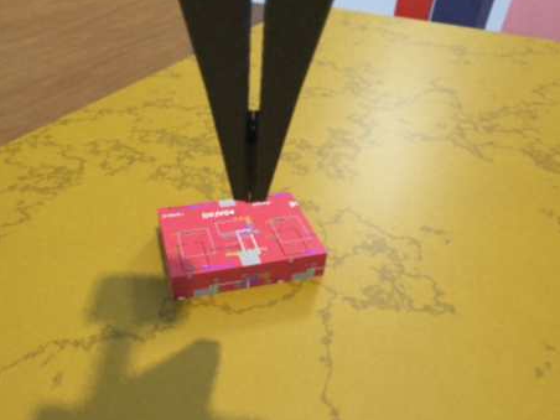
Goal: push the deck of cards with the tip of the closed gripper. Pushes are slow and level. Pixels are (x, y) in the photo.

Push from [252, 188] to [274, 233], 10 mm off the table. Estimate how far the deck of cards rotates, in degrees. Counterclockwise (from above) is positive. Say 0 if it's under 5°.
-36
